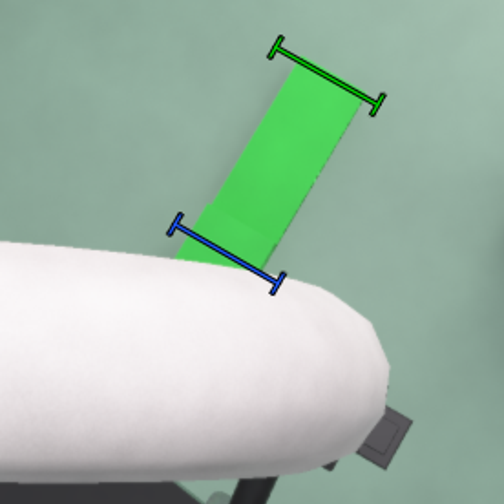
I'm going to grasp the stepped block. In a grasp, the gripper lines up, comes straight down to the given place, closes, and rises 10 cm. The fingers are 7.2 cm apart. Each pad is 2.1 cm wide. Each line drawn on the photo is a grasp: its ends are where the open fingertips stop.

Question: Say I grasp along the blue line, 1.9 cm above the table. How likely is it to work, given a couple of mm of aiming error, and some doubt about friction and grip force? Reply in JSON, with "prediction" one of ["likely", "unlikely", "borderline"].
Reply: {"prediction": "likely"}
